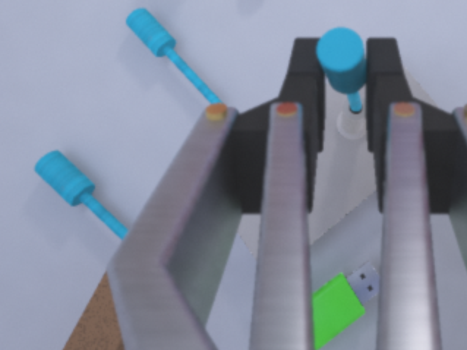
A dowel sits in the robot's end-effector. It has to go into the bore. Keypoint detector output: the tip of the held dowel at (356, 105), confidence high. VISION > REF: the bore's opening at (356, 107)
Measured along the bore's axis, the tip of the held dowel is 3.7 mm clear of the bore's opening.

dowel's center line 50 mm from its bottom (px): (344, 64)
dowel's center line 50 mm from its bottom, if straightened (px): (365, 63)
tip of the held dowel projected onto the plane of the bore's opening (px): (355, 108)
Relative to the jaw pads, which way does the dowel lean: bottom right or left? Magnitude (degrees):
right, 5°
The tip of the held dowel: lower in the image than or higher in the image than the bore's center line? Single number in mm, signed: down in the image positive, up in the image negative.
0.2
